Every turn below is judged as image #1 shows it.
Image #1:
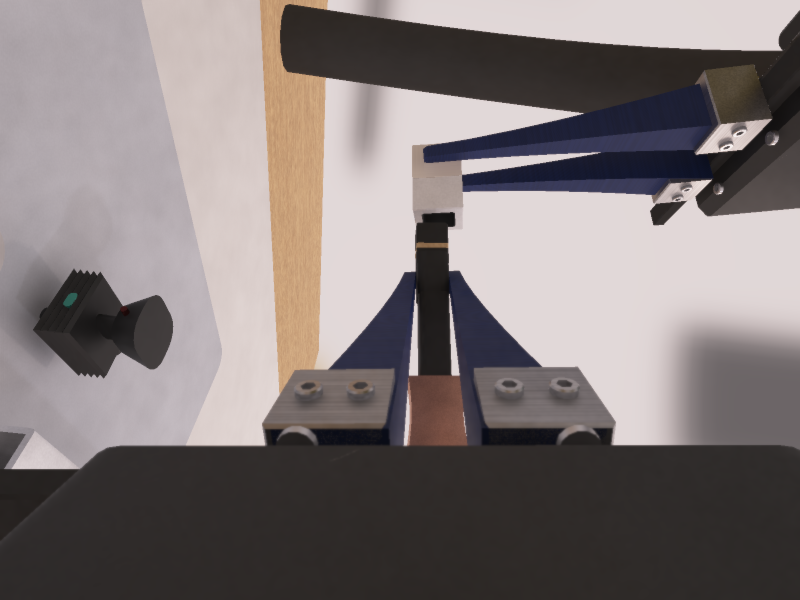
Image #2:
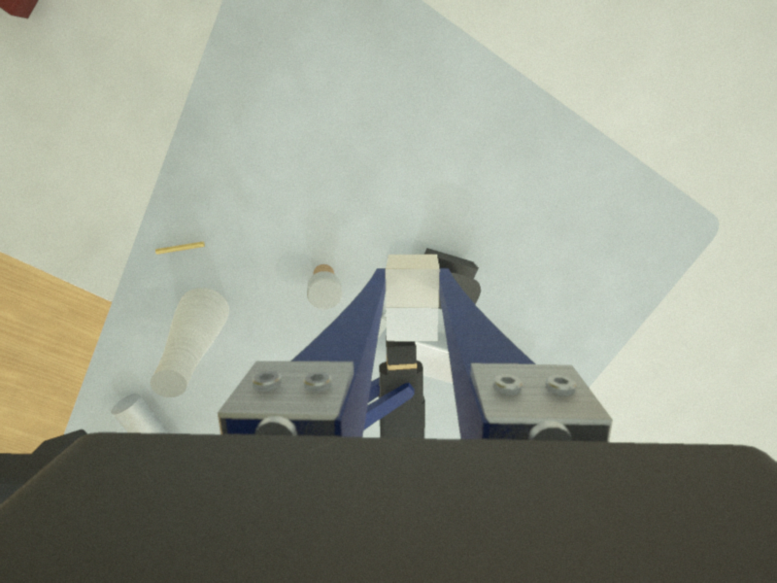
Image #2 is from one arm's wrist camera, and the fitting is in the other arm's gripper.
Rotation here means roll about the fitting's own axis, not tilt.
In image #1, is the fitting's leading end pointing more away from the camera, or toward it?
Away
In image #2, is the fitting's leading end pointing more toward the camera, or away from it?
Toward
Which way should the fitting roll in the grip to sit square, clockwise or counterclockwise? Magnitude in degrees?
5 degrees counterclockwise
